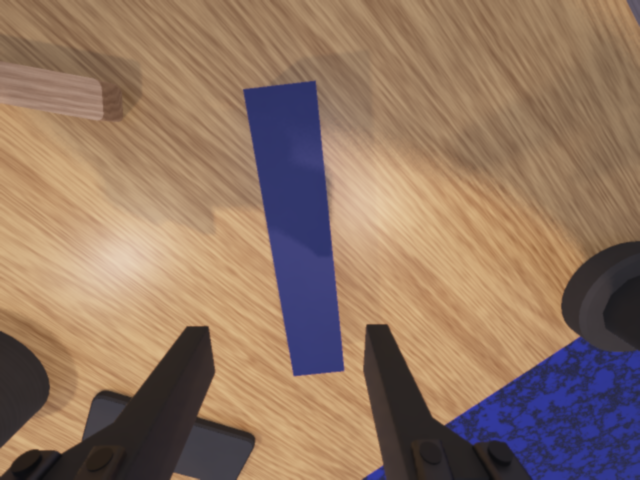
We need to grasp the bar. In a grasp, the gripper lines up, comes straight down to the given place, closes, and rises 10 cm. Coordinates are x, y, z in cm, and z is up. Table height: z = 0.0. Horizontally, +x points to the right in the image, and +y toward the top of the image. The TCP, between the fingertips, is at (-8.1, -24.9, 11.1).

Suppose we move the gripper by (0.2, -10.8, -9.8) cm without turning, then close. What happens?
The fingers miss it, and close on air.
